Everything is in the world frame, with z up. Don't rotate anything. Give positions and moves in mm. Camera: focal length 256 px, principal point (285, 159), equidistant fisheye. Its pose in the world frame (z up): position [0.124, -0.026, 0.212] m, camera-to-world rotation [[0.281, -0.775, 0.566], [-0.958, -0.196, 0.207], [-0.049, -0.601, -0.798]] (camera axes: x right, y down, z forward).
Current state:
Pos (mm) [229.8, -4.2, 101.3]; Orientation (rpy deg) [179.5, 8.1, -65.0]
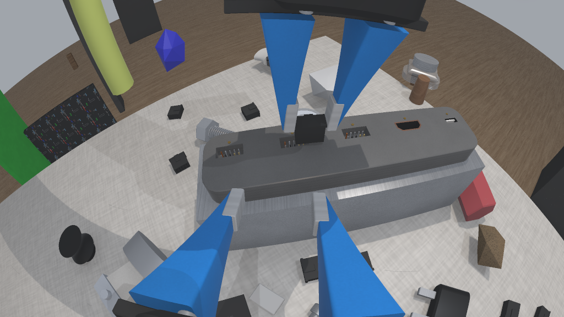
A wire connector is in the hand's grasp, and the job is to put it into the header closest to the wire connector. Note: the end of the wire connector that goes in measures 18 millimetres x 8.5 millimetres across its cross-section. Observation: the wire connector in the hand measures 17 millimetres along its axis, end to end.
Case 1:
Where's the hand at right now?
[229.8, -4.2, 101.3]
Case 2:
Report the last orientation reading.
[179.5, 8.1, -65.0]
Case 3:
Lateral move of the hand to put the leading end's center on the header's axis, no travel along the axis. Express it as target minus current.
[-2.1, 9.5, 0.0]
